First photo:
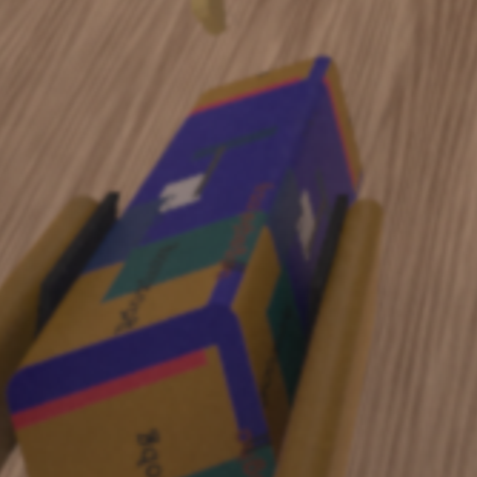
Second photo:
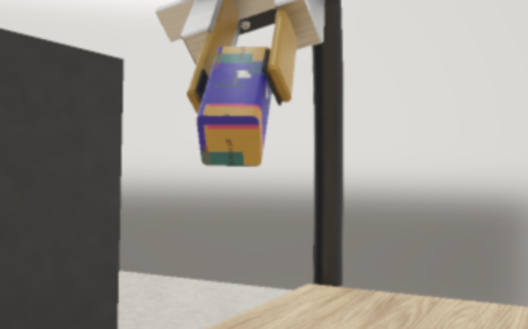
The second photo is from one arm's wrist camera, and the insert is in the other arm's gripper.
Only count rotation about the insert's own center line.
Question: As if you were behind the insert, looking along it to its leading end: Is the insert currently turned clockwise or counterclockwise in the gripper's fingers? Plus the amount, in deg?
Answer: counterclockwise, 19.1 degrees
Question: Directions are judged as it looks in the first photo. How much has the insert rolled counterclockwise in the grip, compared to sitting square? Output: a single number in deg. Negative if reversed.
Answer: 19.1
